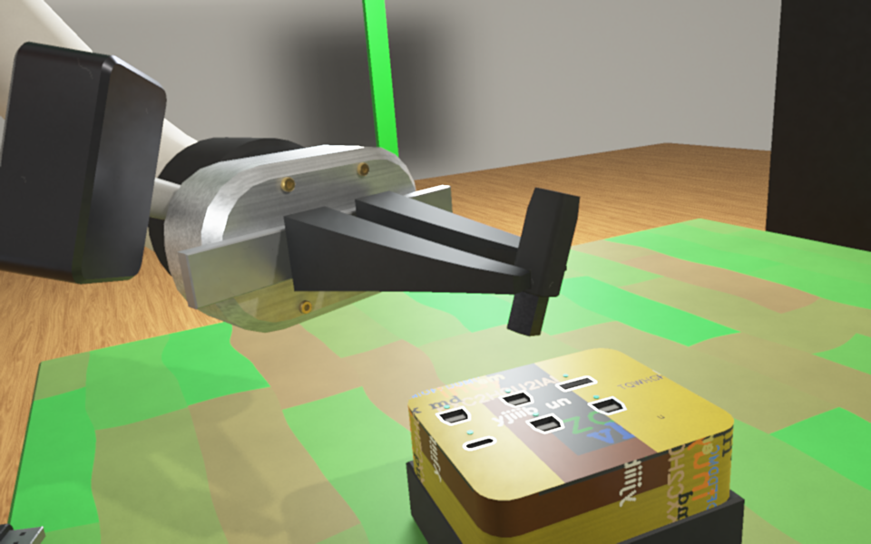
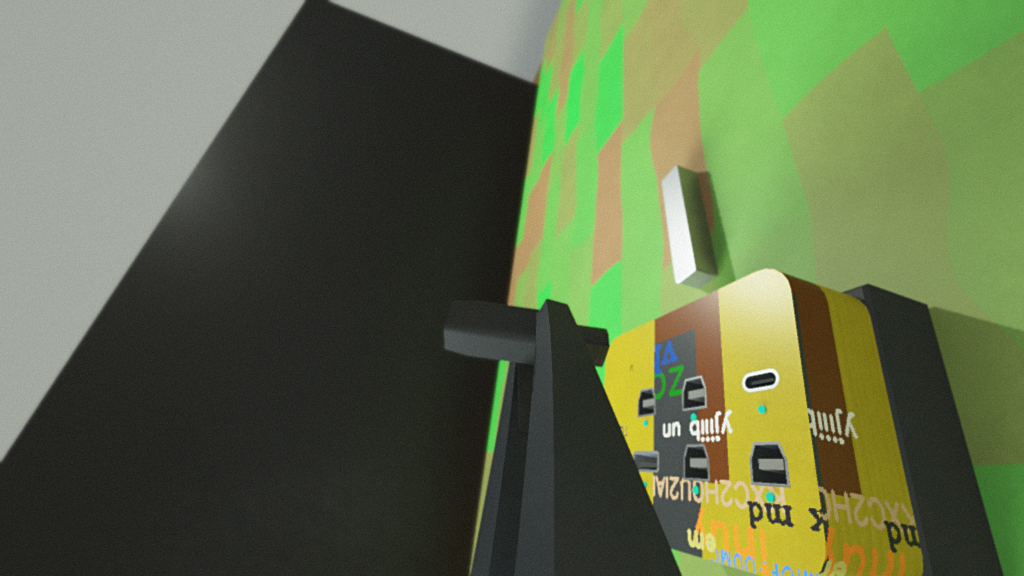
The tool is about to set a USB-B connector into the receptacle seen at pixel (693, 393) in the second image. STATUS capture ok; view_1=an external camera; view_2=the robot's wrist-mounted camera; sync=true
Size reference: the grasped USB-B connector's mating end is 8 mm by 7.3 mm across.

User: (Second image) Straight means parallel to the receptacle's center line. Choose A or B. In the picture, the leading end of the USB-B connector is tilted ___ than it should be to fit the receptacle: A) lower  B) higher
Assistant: B
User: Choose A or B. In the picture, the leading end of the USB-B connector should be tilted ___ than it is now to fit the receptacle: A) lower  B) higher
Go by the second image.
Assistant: A
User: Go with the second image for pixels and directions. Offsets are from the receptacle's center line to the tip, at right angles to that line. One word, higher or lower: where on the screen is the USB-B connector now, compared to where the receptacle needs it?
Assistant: higher
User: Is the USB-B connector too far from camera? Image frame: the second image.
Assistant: No
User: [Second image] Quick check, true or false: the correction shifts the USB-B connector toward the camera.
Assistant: False
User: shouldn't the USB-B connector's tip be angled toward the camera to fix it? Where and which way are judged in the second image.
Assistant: no
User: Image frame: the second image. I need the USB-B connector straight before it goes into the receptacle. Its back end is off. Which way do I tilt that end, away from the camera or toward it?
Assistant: Toward the camera.
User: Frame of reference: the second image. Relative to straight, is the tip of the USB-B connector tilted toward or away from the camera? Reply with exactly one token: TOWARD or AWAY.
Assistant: TOWARD
